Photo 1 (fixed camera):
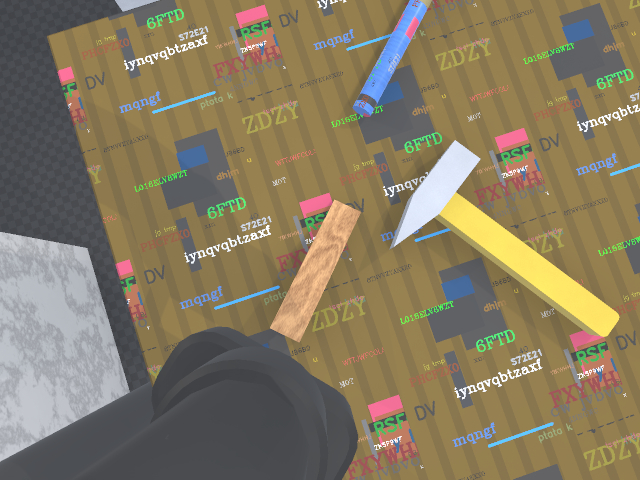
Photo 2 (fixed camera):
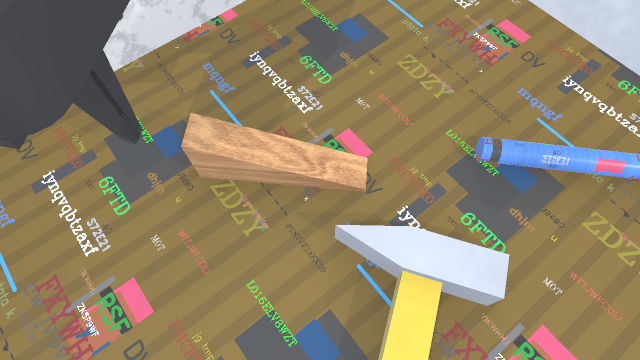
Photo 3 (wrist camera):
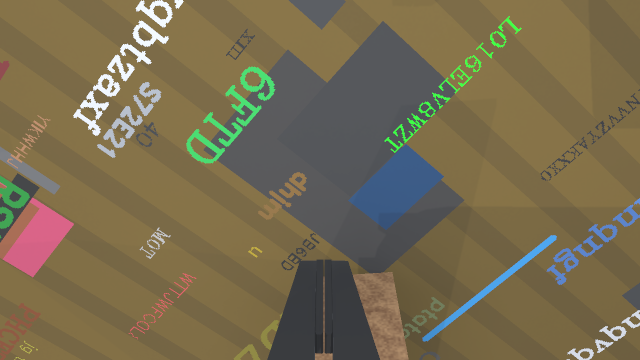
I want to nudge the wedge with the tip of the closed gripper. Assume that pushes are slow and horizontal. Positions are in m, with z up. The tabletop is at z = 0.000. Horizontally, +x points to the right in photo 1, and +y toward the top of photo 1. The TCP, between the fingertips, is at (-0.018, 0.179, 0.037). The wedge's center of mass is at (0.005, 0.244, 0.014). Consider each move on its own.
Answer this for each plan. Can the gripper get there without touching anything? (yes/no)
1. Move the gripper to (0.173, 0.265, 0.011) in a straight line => no
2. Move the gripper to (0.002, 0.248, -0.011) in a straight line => no
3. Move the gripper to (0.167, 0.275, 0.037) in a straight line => yes
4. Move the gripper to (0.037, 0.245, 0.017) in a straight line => no
